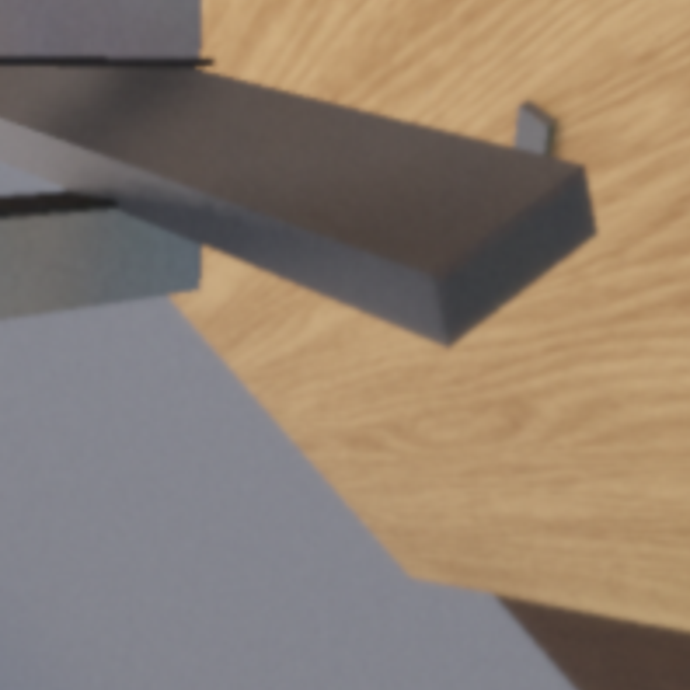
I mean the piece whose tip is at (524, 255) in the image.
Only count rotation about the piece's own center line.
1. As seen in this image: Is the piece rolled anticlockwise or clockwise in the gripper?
anticlockwise
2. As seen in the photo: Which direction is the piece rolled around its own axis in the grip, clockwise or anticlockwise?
anticlockwise
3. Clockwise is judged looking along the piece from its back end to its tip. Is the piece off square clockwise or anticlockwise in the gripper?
clockwise
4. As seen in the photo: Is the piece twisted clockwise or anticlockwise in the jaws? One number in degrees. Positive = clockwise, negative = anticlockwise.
-25
